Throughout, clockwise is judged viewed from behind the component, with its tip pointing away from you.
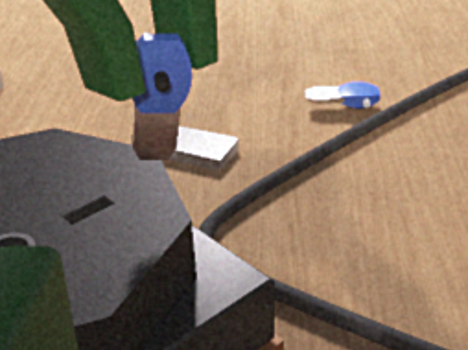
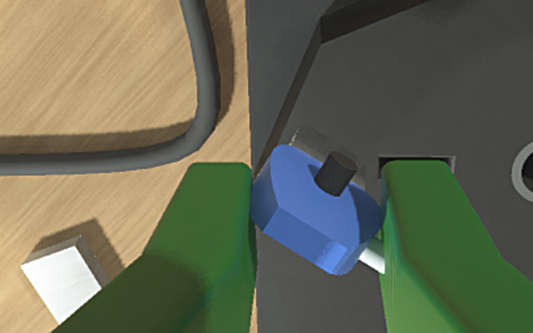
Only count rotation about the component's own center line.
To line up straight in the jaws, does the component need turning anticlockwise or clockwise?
anticlockwise
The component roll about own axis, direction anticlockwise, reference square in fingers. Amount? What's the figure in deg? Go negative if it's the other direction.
-32
